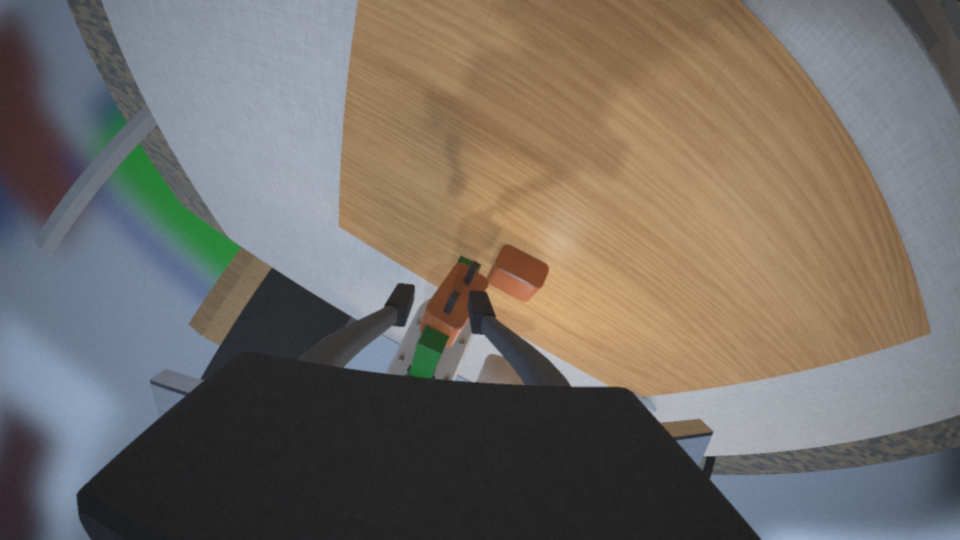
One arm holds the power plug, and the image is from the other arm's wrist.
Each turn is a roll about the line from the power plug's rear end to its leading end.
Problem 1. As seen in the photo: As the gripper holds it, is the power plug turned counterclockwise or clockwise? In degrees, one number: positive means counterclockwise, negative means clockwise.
-8

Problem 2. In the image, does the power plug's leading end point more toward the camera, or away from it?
toward

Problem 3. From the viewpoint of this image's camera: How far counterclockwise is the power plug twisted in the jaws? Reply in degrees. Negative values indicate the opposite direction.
-8
